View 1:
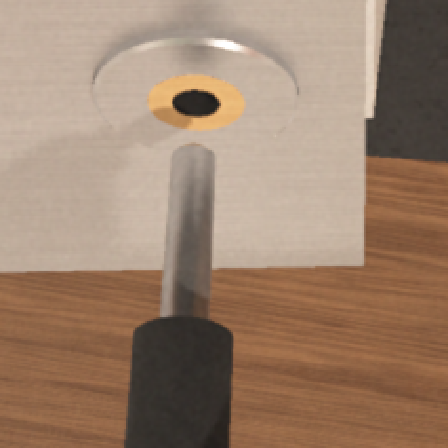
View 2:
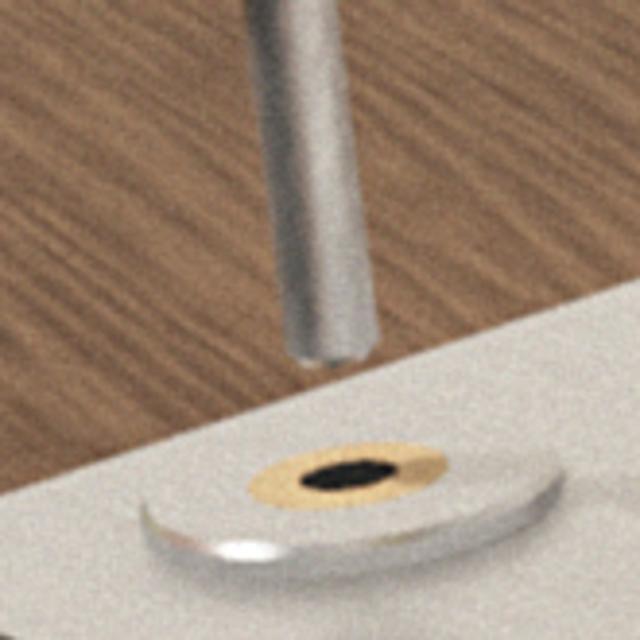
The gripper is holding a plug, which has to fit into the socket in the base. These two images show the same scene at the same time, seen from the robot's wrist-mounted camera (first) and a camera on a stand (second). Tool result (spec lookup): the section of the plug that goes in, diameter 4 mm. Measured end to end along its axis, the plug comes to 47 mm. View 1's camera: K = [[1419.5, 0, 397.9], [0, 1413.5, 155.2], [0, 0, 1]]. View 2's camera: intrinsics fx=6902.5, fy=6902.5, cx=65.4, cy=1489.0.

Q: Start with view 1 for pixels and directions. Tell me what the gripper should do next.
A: It's lined up and straight, so guide it straight in.
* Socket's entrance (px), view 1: (196, 103)
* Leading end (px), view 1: (194, 152)
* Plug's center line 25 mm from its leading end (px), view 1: (178, 419)
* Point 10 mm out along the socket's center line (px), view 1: (191, 198)
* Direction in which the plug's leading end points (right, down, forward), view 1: [-0.03, -0.84, 0.54]
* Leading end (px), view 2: (333, 358)
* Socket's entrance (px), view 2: (348, 476)
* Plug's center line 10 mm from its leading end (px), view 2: (304, 129)
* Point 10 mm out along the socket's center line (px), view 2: (319, 250)
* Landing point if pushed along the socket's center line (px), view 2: (348, 475)
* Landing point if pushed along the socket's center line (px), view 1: (196, 103)
